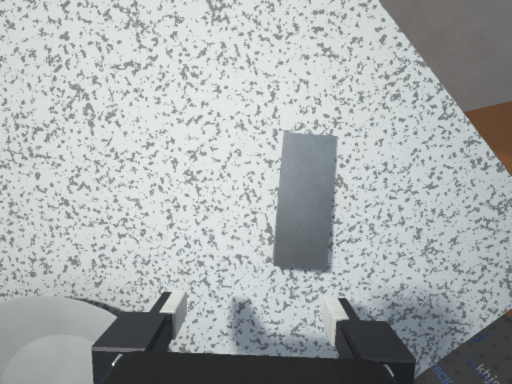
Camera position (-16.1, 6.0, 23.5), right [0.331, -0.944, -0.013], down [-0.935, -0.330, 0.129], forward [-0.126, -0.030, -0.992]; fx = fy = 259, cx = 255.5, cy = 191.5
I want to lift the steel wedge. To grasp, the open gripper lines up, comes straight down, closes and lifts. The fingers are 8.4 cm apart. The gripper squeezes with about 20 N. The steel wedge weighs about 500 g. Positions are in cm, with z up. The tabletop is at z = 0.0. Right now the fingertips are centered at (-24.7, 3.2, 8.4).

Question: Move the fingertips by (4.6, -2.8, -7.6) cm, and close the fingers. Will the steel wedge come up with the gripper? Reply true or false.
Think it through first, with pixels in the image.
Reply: Open fingertips: (256, 220) and (350, 223)
Their height above the table: 0.8 cm
Way in: clear.
The fingers overlap it by 0.8 cm from their tips.
Width at the pads: 4.6 cm
Once gripped, the pads press on it head-on.
Weight: about 500 g
Center of mass: (302, 215), 0.5 cm horizontally from the middle of where it's gripped
The pads can hold that.
Answer: true

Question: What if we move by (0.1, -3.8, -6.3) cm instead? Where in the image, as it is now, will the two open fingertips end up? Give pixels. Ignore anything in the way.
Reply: (248, 275) and (345, 278)

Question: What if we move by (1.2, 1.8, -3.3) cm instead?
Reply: (180, 255) and (293, 259)
